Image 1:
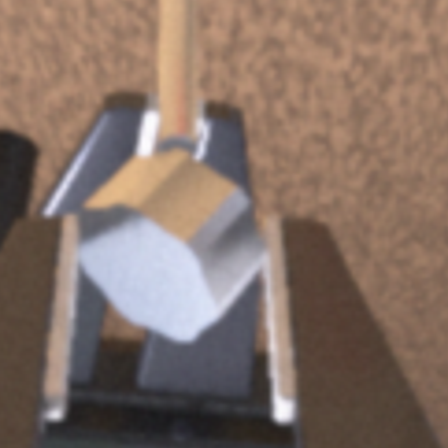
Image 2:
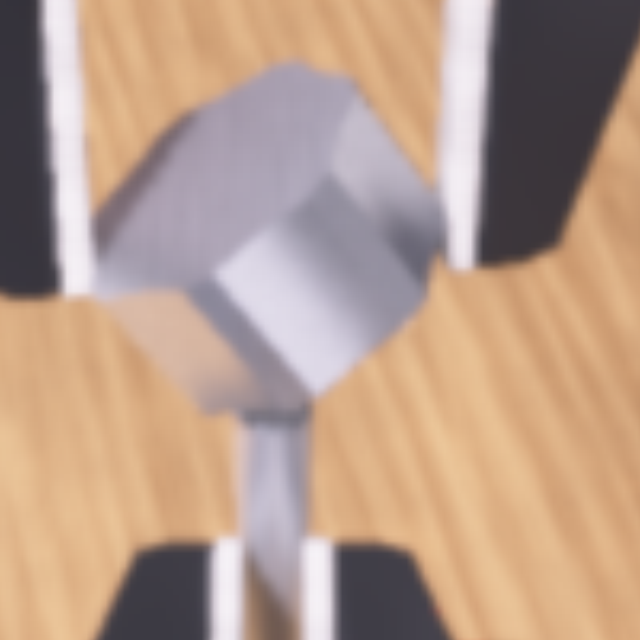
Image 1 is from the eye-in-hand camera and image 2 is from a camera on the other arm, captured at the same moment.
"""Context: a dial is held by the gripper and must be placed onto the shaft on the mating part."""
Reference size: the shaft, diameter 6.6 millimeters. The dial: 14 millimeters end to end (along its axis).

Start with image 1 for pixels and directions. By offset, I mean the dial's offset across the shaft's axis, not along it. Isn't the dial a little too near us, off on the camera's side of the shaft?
No
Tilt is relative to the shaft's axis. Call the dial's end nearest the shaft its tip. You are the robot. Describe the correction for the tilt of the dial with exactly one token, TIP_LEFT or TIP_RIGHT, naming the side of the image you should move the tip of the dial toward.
TIP_LEFT
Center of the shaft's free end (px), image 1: [177, 152]
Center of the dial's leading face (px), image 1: [195, 216]
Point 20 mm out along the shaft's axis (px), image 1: [177, 246]
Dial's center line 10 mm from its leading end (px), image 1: [157, 257]
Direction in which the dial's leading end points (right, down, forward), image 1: [0.56, -0.54, 0.63]
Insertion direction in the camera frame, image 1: [-0.01, -0.66, 0.75]
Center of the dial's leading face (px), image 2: [313, 298]
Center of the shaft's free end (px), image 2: [273, 405]
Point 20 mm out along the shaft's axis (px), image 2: [274, 190]
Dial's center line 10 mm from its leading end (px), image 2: [241, 210]
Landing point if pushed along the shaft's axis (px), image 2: [311, 419]
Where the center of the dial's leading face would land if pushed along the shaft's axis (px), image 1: [194, 163]
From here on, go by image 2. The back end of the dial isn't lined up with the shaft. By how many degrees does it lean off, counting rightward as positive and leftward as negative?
-34°
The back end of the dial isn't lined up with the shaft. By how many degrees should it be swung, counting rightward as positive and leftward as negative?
+34°
